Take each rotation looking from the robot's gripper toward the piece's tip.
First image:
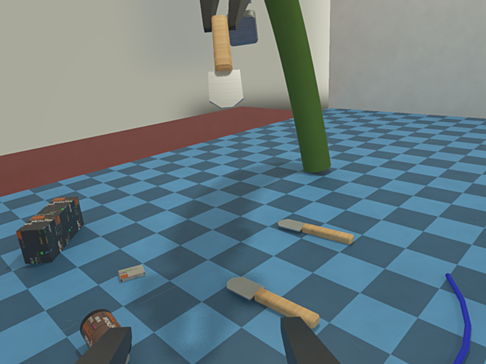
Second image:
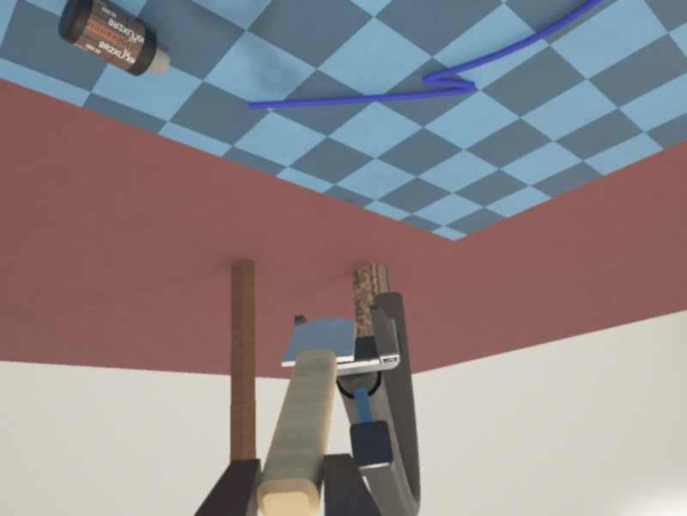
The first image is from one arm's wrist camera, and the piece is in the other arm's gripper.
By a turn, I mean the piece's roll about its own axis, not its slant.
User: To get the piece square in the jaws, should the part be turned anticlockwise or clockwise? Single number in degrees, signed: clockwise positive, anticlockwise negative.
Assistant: 5
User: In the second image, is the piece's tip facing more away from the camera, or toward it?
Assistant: Away
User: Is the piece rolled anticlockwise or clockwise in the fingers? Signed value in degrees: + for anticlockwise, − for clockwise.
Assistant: 5
